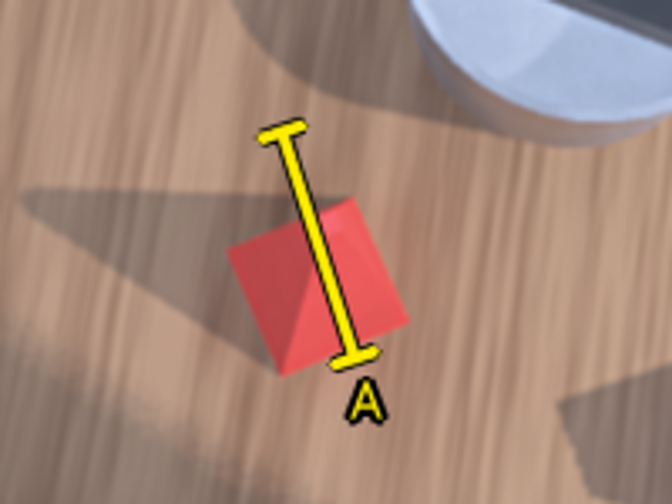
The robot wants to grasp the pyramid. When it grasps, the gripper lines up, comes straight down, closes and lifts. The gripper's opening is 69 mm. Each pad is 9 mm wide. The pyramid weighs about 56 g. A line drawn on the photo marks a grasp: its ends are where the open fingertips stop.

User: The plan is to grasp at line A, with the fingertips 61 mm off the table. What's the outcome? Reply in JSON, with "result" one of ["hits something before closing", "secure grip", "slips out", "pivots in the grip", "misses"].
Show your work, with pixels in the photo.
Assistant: Open fingertips: [282, 132] and [354, 358]
Way in: clear.
The fingers overlap it by 22 mm from their tips.
Width at the pads: 16 mm
Once gripped, the pads press on it about 15° from head-on.
Weight: about 56 g
Center of mass: [320, 270], 2 mm horizontally from the middle of where it's gripped
The pads can hold that.
Answer: {"result": "secure grip"}
